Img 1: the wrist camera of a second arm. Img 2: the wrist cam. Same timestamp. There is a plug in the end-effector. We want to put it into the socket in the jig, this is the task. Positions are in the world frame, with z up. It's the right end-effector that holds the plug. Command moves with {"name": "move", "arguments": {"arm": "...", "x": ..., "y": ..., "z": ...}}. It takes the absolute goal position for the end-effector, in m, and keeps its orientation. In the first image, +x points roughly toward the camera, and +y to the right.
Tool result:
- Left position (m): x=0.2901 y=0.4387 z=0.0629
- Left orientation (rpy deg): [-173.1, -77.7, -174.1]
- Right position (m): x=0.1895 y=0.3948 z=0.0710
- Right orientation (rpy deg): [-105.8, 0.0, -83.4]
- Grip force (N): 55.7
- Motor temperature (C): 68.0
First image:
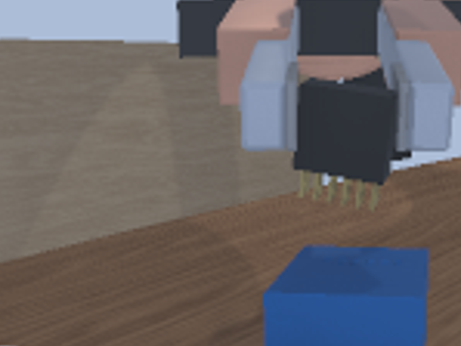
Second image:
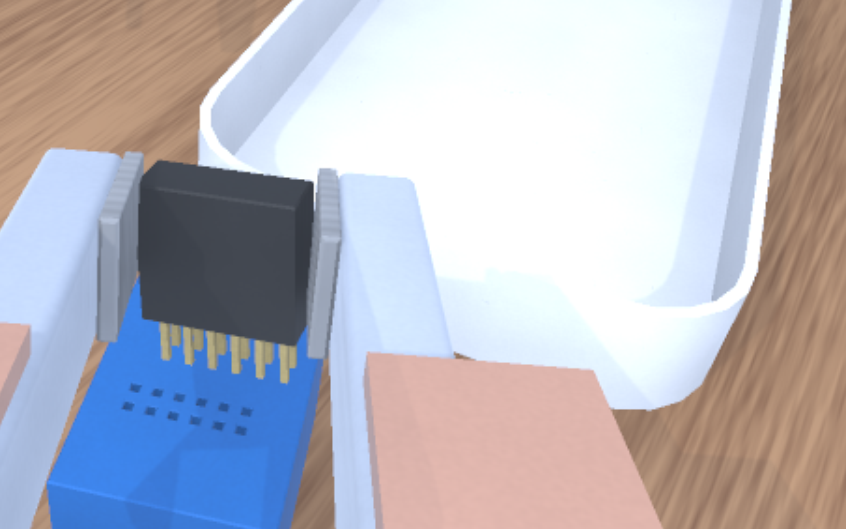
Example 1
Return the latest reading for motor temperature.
68.0 C
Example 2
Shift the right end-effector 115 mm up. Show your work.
Now at x=0.1895 y=0.3948 z=0.0710
Move by x=0.0000 y=0.0000 z=0.1150
x: 0.1895 + 0.0000 = 0.1895
y: 0.3948 + 0.0000 = 0.3948
z: 0.0710 + 0.1150 = 0.1860
Answer: {"name": "move", "arguments": {"arm": "right", "x": 0.1895, "y": 0.3948, "z": 0.1860}}
